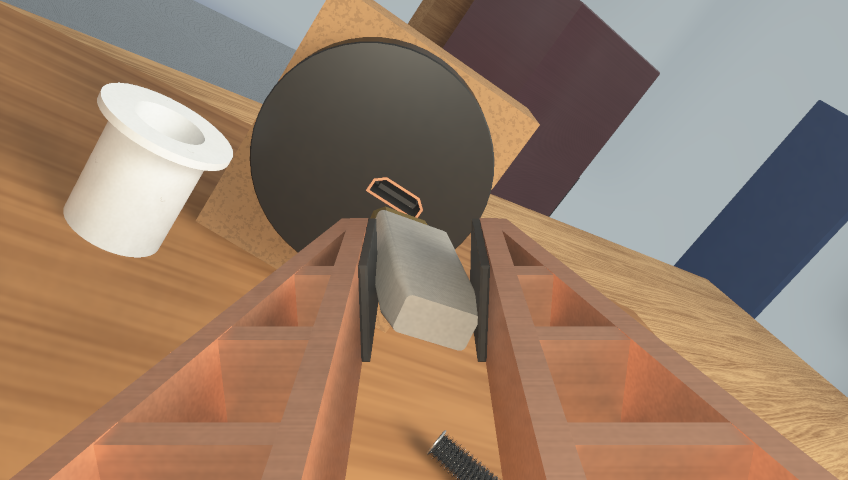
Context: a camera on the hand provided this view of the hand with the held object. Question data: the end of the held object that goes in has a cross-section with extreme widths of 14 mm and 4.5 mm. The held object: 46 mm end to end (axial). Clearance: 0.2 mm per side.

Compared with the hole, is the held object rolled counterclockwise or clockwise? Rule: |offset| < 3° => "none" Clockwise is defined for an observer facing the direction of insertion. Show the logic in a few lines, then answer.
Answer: Across its leading end, its midline runs from (372, 211) to (429, 231)
Matched to the hole, that would run from (375, 207) to (426, 236)
So it's rolled about 10° counterclockwise
Final answer: counterclockwise

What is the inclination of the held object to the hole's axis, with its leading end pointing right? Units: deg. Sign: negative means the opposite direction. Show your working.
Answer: Leading end at (401, 222)
30 mm back along its center line: (421, 281)
If it were straight, that would be at (396, 276)
The difference has a component of 25.9 px right
At about 5.38 px/mm, that's 25.9 / 5.38 = 4.8 mm
Its rear end leans asin(4.8 / 30) = 9° that way, so its leading end points left
Final answer: -9

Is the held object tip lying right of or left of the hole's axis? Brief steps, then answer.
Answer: Leading end at (401, 222), hole at (396, 197)
Gap along the axis ≈ 30.5 mm
Pushed straight in, it lands at (404, 183)
Its miss has a component of 6.5 px right
Scale that way ≈ 3.75 px/mm
Offset = 6.5 / 3.75 = 1.7 mm
Final answer: right

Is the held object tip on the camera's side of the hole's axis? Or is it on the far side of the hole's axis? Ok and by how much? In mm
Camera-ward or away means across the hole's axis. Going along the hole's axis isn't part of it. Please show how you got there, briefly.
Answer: Leading end at (401, 222), hole at (396, 197)
Gap along the axis ≈ 30.5 mm
Pushed straight in, it lands at (404, 183)
Its miss has a component of 14.5 px towards the camera
Scale that way ≈ 3.59 px/mm
Offset = 14.5 / 3.59 = 4.0 mm
Final answer: camera's side, 4.0 mm
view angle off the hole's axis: 18°
